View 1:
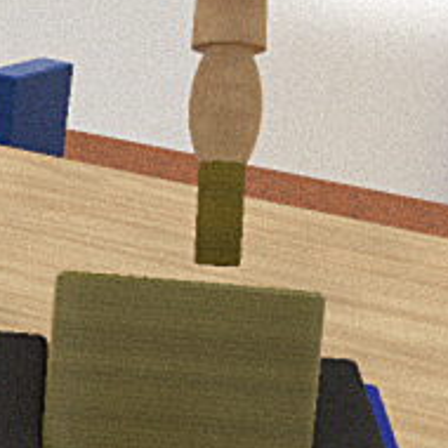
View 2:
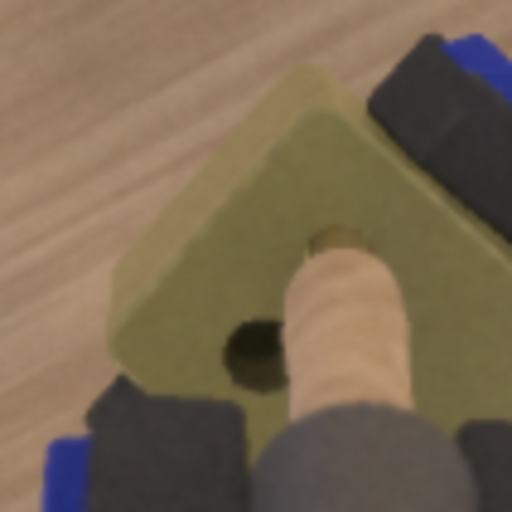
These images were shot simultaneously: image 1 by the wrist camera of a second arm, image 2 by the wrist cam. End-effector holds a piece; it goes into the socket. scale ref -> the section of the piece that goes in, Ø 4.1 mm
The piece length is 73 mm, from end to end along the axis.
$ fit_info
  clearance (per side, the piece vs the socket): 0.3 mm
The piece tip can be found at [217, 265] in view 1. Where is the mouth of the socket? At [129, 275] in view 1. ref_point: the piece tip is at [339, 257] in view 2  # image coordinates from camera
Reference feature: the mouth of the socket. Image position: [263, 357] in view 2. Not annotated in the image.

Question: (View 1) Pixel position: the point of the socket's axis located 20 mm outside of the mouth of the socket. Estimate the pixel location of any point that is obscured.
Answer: [149, 42]

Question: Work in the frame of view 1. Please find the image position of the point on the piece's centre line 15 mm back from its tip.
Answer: [226, 93]

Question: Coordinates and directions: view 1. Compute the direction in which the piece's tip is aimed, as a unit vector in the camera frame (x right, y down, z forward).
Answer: [-0.05, 1.00, 0.04]

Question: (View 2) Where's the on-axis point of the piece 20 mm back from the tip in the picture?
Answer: [346, 339]

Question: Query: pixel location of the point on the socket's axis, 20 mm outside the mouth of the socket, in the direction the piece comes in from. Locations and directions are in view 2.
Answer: [279, 450]

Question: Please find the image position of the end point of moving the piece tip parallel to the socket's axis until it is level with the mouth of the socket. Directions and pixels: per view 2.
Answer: [337, 252]

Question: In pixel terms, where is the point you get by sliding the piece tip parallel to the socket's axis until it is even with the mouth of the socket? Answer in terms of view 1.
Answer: [215, 282]

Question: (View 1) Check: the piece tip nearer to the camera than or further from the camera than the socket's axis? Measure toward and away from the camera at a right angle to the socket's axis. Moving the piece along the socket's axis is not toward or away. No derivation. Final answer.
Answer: further

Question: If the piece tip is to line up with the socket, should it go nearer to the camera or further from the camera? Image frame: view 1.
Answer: nearer

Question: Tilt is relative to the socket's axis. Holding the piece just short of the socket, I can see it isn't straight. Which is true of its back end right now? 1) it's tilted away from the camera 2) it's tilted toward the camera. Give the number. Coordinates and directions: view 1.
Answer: 1

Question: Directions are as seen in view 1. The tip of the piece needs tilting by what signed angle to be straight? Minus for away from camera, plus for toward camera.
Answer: -2°

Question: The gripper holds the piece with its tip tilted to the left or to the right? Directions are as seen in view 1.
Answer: The tip is tilted to the right.

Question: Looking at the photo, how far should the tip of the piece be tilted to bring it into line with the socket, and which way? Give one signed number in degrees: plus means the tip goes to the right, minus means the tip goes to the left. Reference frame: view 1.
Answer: -2°

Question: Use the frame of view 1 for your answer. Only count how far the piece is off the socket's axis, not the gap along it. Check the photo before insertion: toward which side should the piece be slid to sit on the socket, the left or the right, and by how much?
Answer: The left, 7.6 mm

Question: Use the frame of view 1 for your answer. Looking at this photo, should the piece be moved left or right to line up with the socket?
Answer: It should be moved left.
